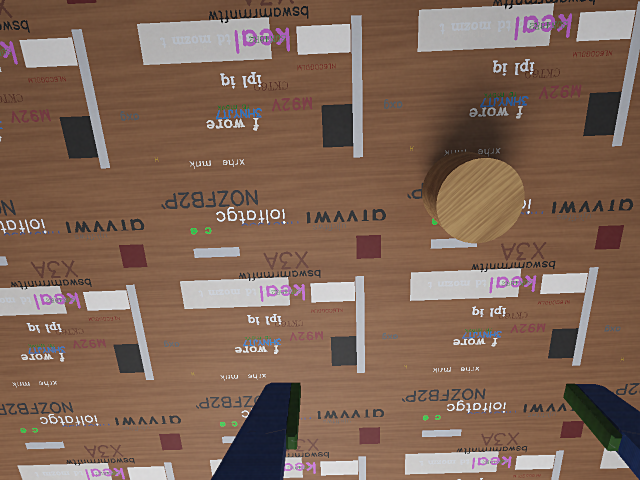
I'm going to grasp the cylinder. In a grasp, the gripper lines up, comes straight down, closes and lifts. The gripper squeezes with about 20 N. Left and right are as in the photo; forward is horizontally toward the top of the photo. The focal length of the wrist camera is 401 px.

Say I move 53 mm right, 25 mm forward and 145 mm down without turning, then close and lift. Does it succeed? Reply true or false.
true

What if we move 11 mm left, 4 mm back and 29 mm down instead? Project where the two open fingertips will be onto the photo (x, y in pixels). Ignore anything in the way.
(271, 339) and (476, 340)
